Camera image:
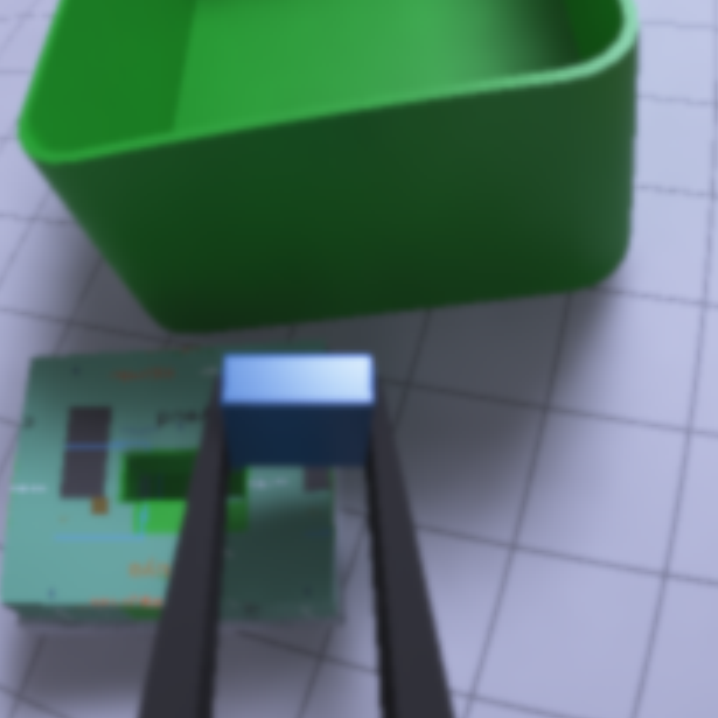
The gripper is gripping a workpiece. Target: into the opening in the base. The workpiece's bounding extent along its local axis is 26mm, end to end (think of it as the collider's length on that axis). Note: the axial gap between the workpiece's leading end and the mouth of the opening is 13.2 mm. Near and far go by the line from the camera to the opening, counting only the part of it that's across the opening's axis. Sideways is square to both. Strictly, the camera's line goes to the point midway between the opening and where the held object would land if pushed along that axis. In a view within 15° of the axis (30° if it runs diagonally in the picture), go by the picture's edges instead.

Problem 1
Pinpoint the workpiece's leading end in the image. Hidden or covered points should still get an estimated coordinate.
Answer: [297, 446]

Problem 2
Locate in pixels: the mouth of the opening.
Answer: [183, 475]

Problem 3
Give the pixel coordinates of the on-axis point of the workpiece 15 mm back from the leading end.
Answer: [297, 409]

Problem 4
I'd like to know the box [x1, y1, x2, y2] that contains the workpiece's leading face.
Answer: [234, 427, 360, 466]

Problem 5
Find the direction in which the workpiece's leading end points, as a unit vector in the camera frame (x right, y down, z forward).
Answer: [0.01, 0.59, 0.81]

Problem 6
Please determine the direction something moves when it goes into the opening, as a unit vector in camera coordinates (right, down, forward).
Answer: [0.12, 0.55, 0.82]

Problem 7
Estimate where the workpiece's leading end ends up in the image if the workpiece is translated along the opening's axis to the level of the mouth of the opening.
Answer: [304, 472]

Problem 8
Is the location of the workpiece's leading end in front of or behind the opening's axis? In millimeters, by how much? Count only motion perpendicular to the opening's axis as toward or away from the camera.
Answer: 9.9 mm in front

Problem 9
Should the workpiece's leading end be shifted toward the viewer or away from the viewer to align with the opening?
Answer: away

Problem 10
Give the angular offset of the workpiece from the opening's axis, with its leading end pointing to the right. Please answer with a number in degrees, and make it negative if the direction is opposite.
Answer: -6

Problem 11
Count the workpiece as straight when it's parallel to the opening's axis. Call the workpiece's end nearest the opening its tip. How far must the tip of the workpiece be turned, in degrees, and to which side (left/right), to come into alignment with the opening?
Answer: 6 degrees, right

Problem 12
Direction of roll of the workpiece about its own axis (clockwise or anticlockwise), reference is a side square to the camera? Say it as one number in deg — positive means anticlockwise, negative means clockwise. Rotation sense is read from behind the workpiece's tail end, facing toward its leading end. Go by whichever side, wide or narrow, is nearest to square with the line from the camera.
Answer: 0
